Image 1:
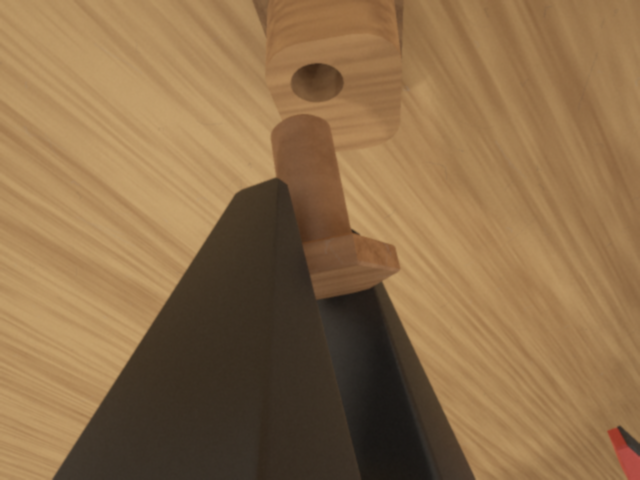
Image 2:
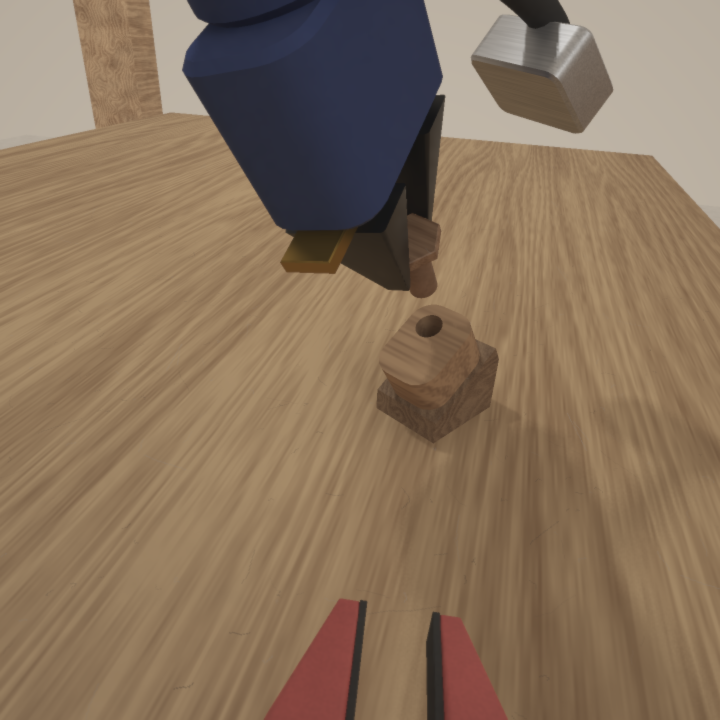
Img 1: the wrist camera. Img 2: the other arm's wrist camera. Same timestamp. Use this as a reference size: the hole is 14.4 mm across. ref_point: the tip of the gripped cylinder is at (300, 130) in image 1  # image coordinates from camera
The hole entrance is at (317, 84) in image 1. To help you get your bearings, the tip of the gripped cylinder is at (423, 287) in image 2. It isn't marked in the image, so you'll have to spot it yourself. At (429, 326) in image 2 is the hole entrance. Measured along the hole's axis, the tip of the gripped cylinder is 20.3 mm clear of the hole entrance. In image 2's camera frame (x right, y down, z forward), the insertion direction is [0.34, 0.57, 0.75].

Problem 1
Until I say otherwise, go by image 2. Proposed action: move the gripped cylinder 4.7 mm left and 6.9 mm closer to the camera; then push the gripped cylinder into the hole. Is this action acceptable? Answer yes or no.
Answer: No. Swing the gripped cylinder's tail end 2 degrees left and 8 degrees farther from the camera, pivoting on its tip. Then make that move, and slide it straight in.
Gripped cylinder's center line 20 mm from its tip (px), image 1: (313, 208)
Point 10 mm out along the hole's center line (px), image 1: (317, 114)
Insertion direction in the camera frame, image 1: [-0.02, -0.94, 0.35]
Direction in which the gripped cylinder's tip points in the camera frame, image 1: [-0.16, -0.93, 0.32]
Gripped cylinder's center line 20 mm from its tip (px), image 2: (415, 262)
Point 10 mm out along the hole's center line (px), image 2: (423, 313)
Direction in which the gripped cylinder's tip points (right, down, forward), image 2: [0.27, 0.48, 0.84]
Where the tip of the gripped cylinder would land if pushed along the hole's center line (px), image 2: (433, 313)
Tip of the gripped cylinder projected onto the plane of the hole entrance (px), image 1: (299, 63)
